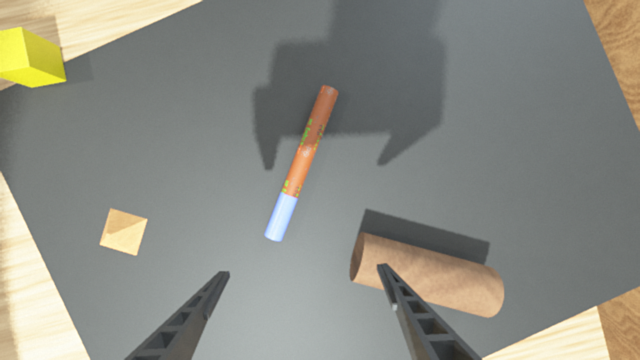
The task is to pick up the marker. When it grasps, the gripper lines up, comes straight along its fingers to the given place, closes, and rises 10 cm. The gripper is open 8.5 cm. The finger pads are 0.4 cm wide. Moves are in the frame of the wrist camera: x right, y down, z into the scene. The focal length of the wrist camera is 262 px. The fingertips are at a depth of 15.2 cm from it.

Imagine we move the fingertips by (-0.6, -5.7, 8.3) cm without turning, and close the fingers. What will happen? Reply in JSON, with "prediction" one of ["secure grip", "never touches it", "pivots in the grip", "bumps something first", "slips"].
{"prediction": "secure grip"}

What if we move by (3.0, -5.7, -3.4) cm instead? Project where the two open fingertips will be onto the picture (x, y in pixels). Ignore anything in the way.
(270, 174) and (458, 166)

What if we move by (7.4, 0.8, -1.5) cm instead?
(361, 298) and (521, 290)

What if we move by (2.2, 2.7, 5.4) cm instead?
(282, 283) and (389, 277)

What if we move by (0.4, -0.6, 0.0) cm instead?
(236, 262) and (382, 255)
